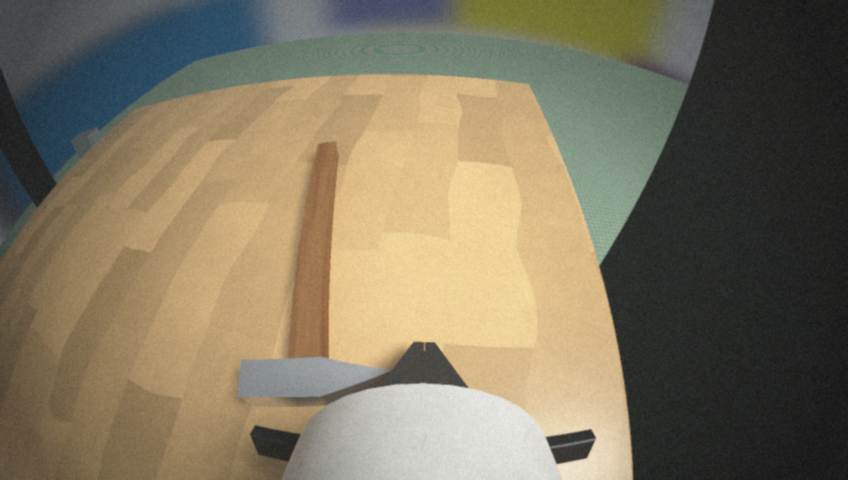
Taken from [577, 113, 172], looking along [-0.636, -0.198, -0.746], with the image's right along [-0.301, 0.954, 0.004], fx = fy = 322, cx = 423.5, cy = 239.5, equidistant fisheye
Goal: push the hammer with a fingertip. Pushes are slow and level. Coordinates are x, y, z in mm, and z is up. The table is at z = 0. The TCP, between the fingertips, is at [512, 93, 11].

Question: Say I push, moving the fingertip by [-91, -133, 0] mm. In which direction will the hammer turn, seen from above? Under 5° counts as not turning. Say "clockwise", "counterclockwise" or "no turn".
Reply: counterclockwise
